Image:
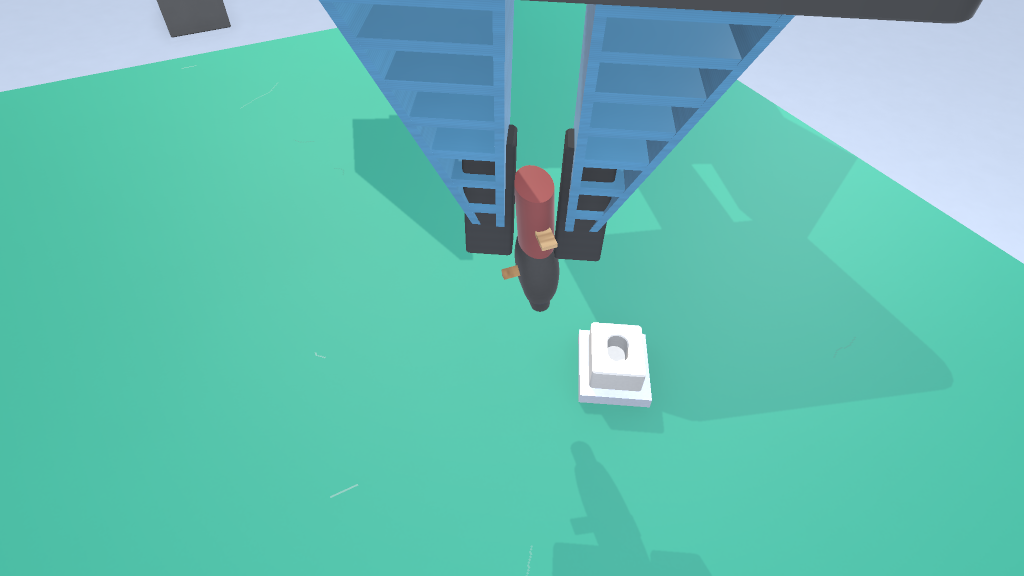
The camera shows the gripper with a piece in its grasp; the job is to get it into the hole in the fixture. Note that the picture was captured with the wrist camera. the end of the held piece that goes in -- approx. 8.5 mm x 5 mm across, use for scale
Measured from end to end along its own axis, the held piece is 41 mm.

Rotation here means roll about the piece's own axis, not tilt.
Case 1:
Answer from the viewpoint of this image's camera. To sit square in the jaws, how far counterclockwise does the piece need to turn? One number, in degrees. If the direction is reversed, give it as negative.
-21
